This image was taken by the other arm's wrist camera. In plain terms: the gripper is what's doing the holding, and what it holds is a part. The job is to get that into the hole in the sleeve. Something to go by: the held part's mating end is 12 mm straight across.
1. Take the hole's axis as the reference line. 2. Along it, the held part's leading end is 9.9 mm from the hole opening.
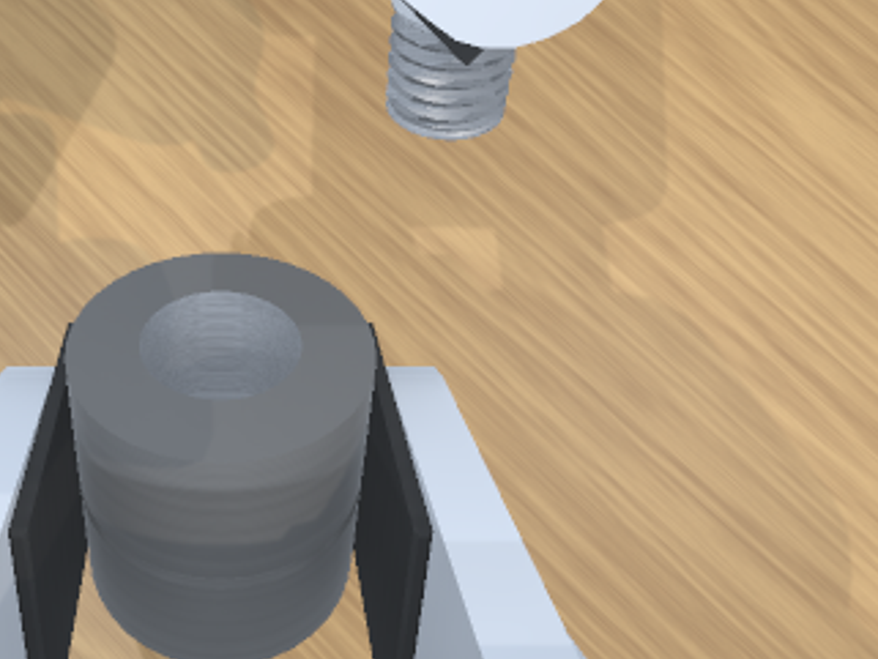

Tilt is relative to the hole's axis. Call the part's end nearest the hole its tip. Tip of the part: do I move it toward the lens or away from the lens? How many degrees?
Toward the lens, 8°

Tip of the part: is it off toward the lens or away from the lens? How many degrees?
Away from the lens, 8°

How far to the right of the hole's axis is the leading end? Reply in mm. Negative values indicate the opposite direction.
18.2

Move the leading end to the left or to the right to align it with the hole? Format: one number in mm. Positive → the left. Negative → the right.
18.2

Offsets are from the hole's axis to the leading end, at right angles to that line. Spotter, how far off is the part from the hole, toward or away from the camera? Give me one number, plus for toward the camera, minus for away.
-27.4 mm
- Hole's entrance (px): [220, 341]
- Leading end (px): [443, 109]
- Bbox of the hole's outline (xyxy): [139, 291, 301, 399]
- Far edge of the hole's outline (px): [233, 292]
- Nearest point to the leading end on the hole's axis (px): [220, 242]
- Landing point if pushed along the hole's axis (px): [431, 192]
